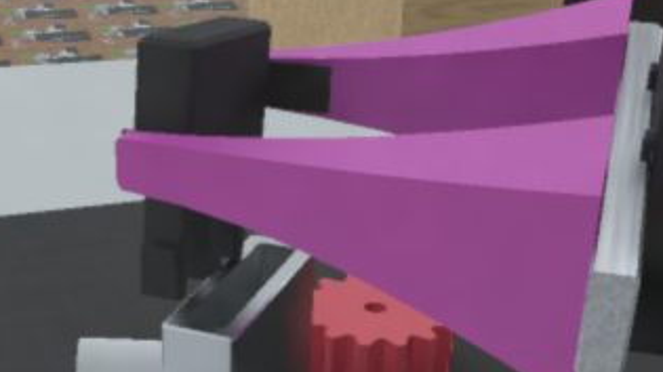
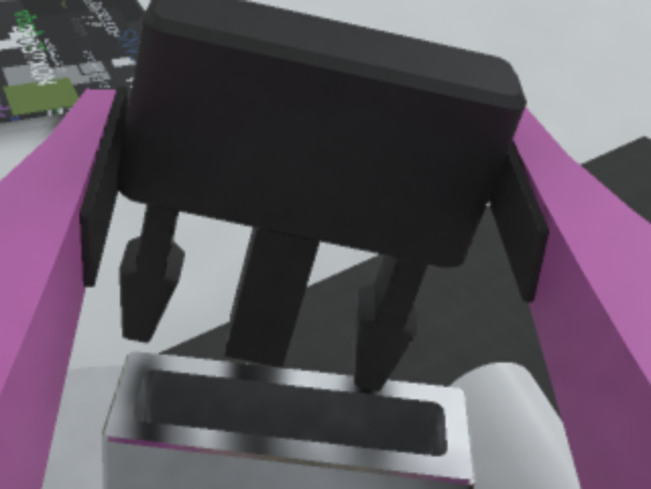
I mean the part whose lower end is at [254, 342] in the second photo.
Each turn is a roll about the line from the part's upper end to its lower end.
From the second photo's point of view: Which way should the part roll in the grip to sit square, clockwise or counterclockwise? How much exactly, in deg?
Counterclockwise, 3.8 degrees
